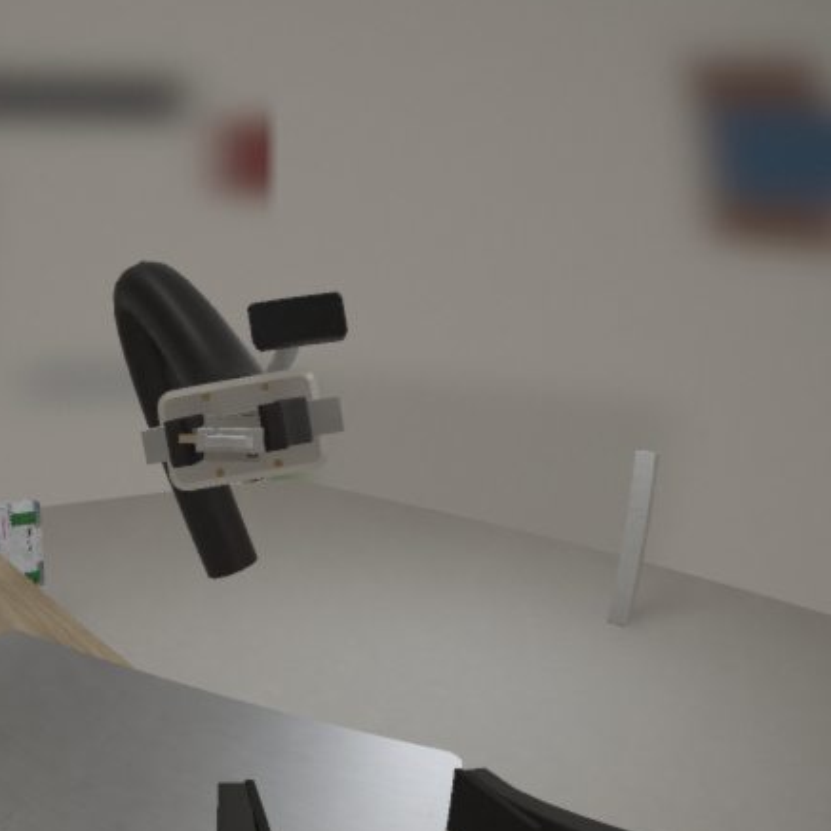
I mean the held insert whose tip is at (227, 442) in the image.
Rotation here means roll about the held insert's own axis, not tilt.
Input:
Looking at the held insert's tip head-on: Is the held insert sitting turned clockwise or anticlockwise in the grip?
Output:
Clockwise

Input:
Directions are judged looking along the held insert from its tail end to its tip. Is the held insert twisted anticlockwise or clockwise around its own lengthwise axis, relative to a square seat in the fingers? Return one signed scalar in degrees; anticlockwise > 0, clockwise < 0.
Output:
11
